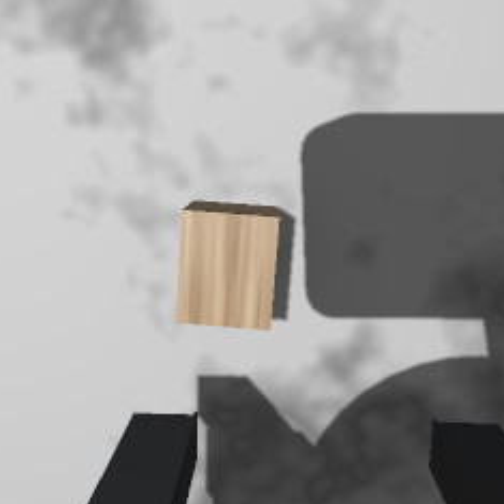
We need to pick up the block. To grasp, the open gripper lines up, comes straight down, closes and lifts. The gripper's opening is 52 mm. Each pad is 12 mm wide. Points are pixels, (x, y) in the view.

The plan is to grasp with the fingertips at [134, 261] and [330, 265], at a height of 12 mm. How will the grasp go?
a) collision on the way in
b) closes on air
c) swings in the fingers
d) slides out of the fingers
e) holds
e
